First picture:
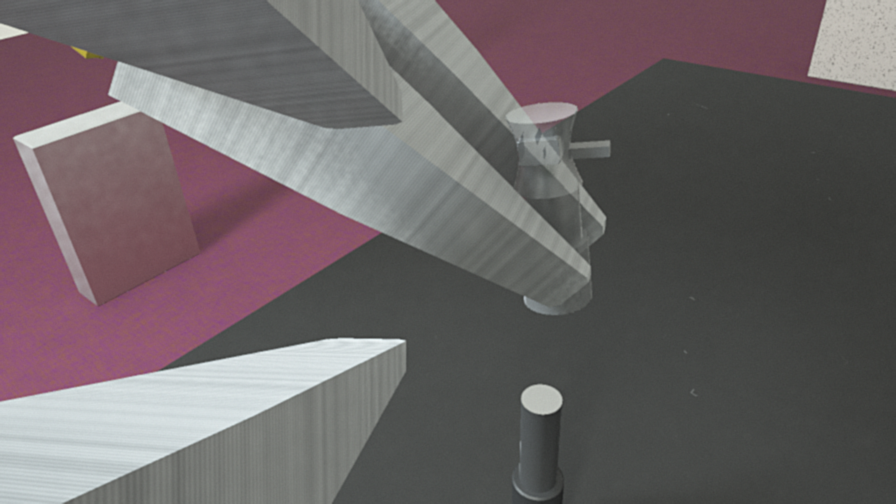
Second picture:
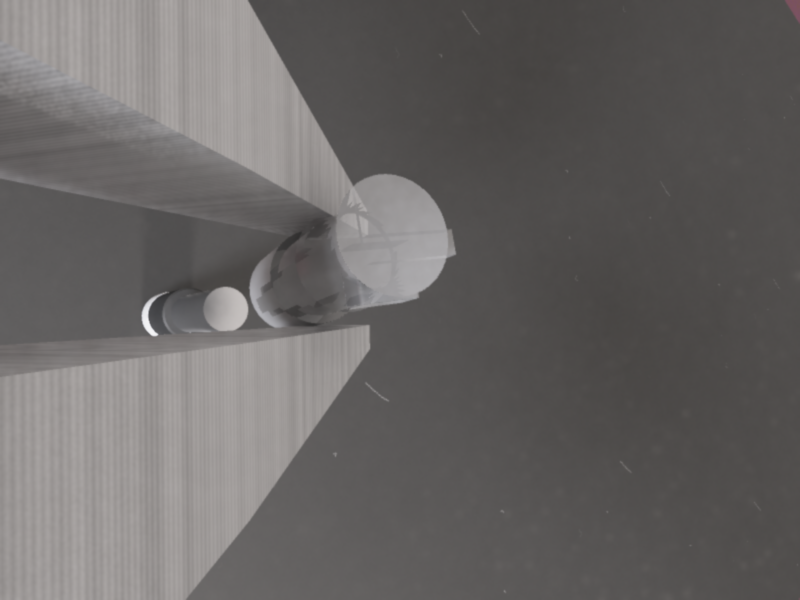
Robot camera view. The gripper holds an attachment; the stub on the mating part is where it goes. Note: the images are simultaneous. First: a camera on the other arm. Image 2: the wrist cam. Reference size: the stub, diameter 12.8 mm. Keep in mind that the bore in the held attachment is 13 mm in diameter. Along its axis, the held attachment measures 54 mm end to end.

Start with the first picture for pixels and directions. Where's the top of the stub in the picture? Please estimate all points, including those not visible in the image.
(541, 399)
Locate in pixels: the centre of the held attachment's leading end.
(557, 297)
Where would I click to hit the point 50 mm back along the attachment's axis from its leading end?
(542, 127)
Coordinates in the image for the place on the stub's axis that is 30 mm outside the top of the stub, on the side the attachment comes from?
(545, 325)
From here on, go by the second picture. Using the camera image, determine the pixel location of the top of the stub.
(226, 309)
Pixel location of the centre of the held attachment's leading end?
(291, 290)
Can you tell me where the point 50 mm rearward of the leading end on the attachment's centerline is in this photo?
(383, 240)
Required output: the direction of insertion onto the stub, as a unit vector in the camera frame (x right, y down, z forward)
[-0.58, 0.05, 0.81]
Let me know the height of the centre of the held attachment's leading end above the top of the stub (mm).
38 mm
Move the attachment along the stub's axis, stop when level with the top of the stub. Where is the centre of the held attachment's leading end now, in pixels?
(235, 299)
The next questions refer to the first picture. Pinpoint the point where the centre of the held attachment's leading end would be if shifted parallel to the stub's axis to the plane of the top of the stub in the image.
(552, 394)
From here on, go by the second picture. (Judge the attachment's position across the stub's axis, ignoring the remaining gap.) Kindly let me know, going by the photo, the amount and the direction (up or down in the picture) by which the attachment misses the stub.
Up, 3 mm
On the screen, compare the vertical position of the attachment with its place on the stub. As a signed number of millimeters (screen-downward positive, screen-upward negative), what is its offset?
-3 mm
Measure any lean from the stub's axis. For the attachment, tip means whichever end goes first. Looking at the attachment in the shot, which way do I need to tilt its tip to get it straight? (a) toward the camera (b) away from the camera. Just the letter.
a
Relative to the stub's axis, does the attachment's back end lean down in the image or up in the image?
up
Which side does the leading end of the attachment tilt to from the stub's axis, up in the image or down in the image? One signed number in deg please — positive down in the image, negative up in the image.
+6
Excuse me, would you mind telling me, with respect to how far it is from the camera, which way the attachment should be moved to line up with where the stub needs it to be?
Nearer the camera
